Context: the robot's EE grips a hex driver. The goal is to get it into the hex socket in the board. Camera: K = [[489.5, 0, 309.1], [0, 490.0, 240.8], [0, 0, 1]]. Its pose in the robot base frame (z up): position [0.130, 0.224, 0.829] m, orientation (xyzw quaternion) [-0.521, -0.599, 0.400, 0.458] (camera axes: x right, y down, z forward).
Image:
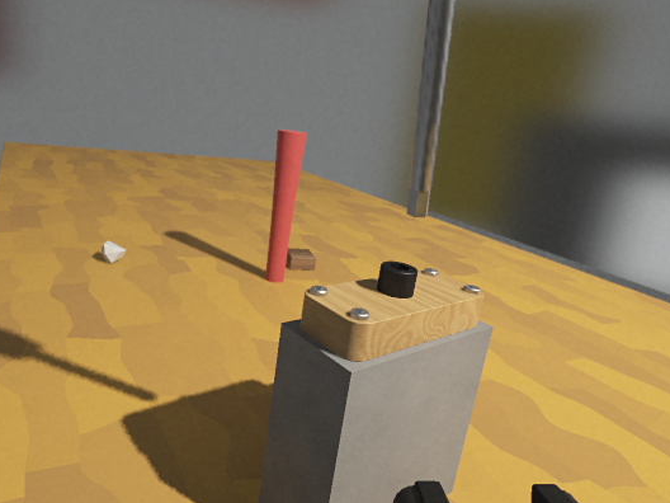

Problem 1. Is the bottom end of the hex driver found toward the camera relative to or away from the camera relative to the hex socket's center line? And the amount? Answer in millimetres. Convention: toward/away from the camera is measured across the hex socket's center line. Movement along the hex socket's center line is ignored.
11.0 mm toward
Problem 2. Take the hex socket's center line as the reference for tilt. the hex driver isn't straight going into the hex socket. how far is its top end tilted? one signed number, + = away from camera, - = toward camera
-10°
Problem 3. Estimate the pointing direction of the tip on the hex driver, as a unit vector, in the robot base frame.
[-0.16, 0.11, -0.98]
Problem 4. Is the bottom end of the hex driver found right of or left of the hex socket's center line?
Right
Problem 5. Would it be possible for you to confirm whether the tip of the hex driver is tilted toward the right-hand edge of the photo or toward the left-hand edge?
It is tilted toward the right-hand edge.
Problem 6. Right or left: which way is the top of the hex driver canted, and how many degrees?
Left, 4 degrees
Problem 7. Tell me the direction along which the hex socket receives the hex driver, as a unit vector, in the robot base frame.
[0.00, 0.00, -1.00]
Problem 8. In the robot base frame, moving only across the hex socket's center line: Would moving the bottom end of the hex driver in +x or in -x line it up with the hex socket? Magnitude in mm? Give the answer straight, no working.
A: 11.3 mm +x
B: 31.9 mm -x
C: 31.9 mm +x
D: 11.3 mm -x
D
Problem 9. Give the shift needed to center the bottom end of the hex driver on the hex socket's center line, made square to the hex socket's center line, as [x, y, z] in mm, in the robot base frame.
[-11.3, -0.4, 0.0]
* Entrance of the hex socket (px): (399, 266)
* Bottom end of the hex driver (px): (416, 214)
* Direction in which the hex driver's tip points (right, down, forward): [-0.02, 0.91, 0.41]
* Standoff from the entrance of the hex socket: 23.4 mm
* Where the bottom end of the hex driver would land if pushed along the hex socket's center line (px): (404, 276)
